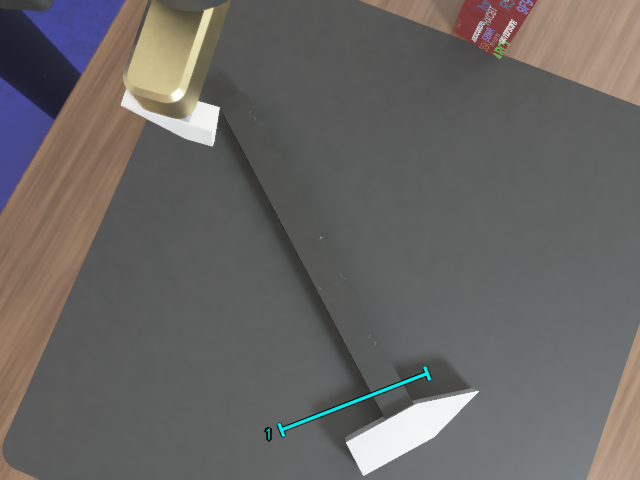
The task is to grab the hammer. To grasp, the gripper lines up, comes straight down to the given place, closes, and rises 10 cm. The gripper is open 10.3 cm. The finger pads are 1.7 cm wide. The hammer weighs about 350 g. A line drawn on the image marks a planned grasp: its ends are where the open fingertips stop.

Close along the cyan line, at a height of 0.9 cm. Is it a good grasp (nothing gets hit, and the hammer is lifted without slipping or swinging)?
Yes
